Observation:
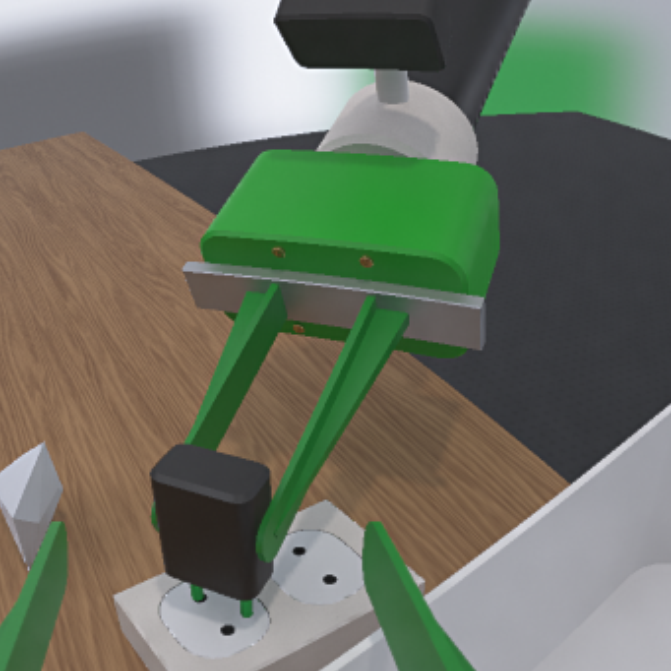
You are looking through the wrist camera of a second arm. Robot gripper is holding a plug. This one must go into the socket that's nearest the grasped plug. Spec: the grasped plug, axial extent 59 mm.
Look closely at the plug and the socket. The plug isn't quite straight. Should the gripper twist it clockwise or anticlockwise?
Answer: clockwise

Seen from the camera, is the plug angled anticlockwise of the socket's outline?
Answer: Yes

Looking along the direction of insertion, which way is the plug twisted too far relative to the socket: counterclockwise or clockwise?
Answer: counterclockwise

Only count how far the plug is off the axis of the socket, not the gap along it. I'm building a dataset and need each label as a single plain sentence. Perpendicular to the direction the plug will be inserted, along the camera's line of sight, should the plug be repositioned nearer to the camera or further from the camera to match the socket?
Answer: It should be repositioned nearer to the camera.

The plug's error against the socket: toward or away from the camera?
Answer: Away

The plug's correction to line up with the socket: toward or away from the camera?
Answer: Toward

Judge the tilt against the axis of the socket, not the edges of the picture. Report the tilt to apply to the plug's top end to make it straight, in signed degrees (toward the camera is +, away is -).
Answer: -3°

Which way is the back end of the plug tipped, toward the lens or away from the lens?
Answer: Toward the lens

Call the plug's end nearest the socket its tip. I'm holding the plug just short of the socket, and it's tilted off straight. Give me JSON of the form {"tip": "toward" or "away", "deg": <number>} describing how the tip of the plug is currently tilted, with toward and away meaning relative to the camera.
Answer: {"tip": "away", "deg": 3}

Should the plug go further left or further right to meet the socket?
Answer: left
